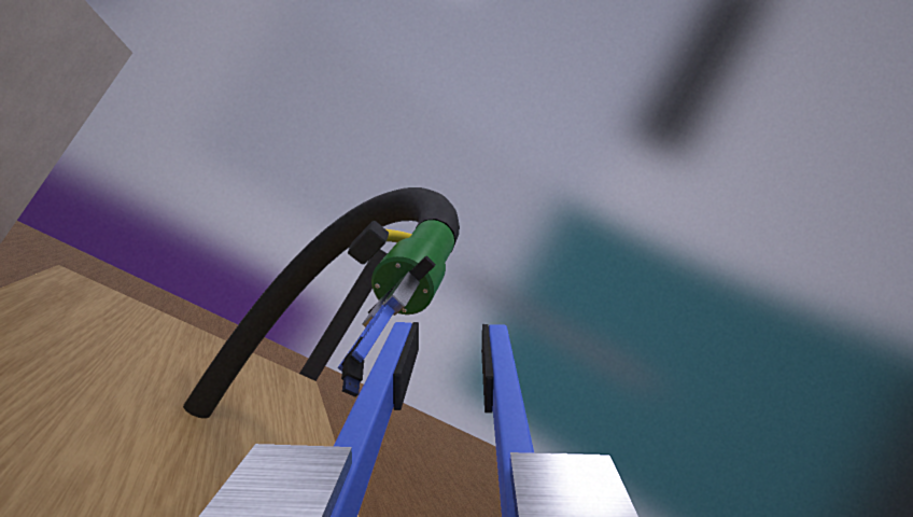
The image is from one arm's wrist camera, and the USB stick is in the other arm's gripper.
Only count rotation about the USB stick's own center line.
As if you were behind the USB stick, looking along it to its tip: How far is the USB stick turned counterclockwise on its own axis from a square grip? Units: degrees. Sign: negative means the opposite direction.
0

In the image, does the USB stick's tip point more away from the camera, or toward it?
Toward
